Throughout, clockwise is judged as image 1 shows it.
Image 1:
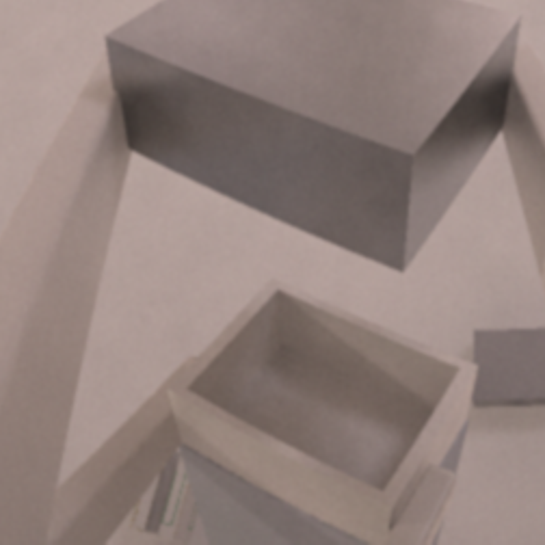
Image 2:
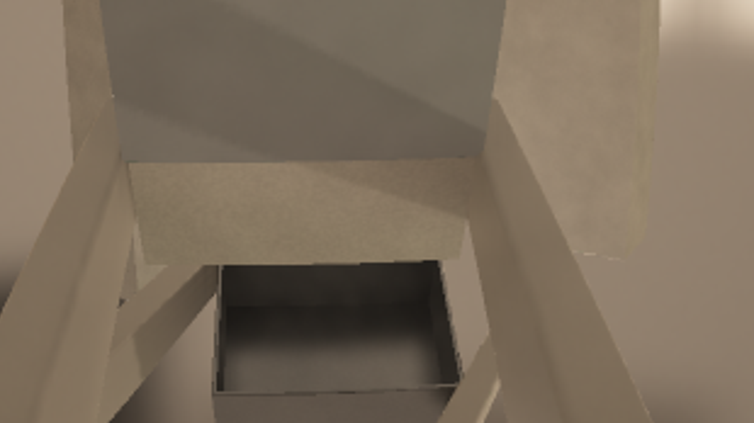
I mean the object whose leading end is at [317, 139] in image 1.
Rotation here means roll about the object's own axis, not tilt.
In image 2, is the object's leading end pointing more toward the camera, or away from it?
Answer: toward

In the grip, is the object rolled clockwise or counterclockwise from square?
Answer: clockwise
